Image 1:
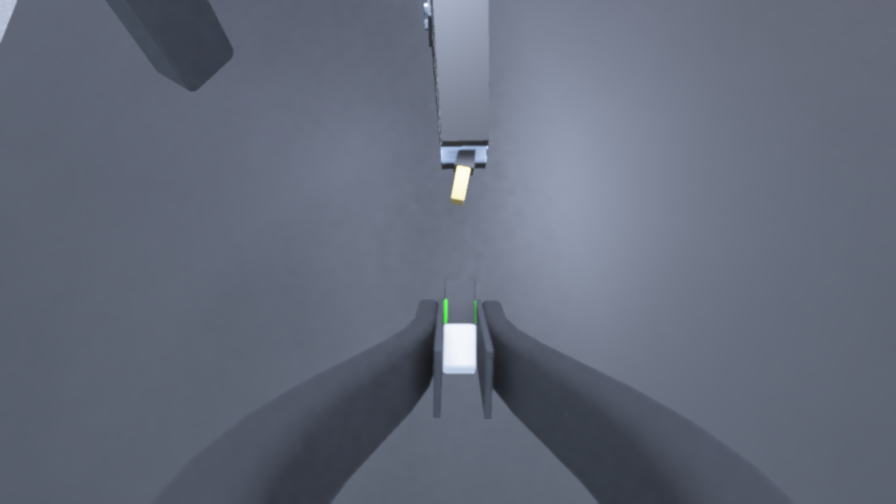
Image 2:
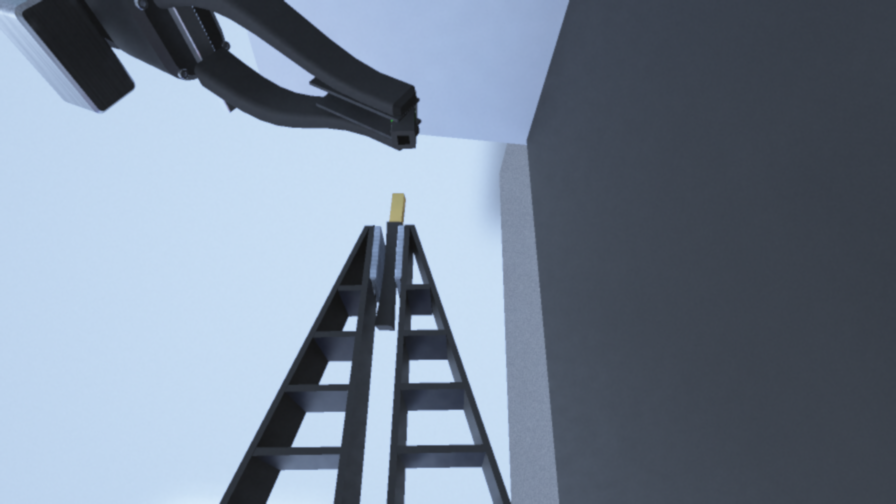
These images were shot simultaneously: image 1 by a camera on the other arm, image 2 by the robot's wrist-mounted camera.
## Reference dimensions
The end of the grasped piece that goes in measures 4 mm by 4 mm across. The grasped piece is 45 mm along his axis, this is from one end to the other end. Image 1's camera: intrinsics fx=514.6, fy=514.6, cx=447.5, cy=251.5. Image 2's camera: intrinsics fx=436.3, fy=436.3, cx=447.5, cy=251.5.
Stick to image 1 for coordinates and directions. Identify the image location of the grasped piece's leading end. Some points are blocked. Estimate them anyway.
(457, 201)

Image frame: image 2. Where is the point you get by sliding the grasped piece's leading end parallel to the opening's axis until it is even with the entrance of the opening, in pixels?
(402, 138)

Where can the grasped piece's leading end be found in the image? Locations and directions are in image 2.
(399, 196)

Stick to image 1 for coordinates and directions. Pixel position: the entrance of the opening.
(459, 286)

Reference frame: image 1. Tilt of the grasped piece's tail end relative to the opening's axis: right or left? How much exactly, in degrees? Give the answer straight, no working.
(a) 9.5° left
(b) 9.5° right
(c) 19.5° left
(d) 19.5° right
b

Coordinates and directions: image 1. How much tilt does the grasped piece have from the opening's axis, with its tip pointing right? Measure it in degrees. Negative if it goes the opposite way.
-9.5

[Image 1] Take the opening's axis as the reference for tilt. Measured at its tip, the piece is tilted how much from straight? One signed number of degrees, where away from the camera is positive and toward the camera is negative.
+3.6°

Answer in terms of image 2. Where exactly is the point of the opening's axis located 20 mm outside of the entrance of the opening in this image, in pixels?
(401, 180)

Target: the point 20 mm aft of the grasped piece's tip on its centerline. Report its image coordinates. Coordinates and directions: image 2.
(393, 250)

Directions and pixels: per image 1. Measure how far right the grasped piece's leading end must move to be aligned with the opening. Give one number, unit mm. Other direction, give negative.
0.9

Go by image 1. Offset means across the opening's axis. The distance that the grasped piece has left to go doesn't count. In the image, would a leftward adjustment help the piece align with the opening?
No

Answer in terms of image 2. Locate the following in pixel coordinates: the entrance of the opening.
(403, 140)

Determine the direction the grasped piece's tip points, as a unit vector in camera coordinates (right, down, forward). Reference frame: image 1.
[-0.18, 0.92, -0.35]

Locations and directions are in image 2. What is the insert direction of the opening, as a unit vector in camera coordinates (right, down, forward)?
[-0.01, -0.84, 0.54]

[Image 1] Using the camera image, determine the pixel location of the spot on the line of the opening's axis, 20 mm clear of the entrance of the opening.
(460, 224)

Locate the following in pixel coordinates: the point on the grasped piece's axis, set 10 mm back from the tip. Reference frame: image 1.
(462, 173)

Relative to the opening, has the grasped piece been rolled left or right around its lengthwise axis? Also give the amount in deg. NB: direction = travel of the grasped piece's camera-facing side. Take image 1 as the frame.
3.1° right

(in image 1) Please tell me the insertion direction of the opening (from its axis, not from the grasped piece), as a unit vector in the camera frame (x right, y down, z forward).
[-0.02, 0.91, -0.42]

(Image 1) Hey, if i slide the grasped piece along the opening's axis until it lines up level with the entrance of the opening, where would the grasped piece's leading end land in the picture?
(456, 285)
